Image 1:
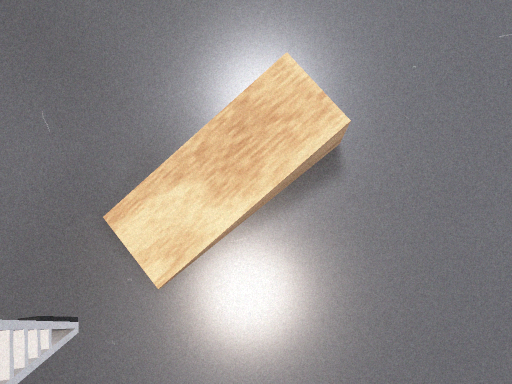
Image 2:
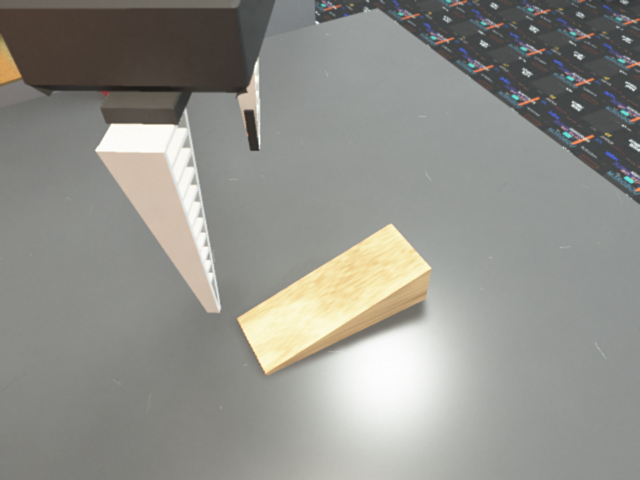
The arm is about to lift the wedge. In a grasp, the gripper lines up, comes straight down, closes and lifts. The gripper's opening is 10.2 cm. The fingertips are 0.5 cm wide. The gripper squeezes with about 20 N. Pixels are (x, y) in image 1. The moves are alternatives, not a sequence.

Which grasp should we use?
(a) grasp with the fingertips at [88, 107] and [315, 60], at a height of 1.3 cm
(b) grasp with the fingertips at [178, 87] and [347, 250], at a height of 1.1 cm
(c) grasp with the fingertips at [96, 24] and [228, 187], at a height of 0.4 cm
(b)

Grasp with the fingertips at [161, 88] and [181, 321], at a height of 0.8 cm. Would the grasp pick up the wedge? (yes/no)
no

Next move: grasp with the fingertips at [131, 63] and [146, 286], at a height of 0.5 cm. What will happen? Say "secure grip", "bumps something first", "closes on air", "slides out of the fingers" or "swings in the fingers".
slides out of the fingers

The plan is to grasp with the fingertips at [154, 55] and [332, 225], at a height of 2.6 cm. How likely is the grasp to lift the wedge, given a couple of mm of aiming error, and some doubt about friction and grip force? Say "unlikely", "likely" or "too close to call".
unlikely

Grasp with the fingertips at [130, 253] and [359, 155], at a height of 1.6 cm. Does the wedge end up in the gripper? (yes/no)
no

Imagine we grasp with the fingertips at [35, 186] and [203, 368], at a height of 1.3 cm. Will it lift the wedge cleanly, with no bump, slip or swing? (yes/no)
no
